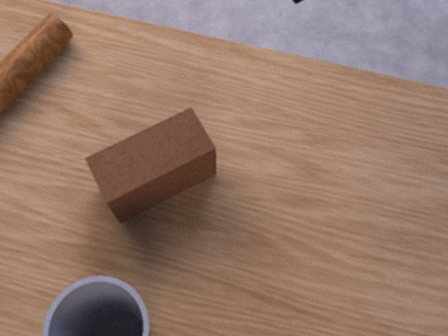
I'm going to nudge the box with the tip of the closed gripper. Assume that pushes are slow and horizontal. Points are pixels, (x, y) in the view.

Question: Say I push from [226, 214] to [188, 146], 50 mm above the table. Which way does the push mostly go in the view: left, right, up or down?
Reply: up

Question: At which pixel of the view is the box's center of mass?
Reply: [154, 166]

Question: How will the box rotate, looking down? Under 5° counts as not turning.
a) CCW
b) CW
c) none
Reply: a
